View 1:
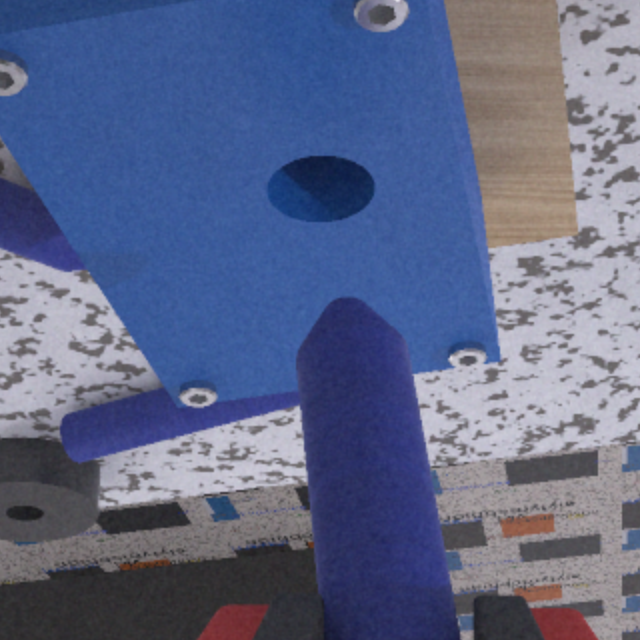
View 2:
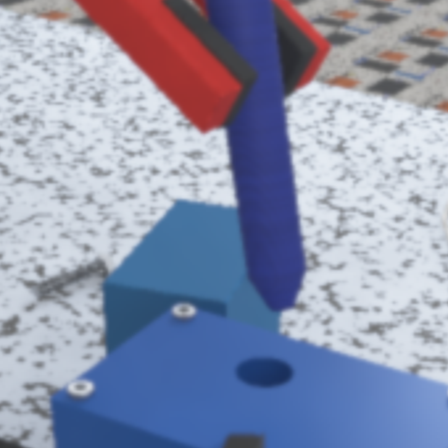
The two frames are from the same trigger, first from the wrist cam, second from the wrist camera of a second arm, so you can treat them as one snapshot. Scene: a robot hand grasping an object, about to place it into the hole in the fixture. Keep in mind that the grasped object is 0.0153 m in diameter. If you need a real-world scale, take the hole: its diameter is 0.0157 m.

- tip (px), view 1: (346,313)
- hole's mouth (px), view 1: (321,190)
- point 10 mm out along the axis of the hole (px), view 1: (323,246)
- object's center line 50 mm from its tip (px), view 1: (387,607)
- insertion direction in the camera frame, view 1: [-0.07, -0.87, 0.50]
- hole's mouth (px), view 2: (264,372)
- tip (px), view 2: (282,308)
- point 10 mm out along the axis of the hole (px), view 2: (265,339)
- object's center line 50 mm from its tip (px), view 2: (253,110)
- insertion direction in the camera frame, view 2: [-0.08, 0.82, 0.56]
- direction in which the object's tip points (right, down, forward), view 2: [0.10, 0.91, 0.39]
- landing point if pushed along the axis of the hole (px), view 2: (279,372)
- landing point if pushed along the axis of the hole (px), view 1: (340,202)

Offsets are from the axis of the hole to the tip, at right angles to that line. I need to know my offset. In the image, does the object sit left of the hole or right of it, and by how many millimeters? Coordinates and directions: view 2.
Right of it, 4.0 mm

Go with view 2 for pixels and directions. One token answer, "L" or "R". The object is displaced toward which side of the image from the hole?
R

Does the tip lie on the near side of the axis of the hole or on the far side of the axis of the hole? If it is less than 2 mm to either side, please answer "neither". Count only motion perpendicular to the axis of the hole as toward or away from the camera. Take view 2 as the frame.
neither

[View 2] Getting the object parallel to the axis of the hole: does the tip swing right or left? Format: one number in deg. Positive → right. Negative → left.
-10

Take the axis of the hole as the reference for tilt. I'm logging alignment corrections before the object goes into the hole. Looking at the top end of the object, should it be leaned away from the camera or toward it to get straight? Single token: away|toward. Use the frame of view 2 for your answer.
toward

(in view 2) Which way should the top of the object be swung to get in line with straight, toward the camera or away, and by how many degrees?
Toward the camera, 12°
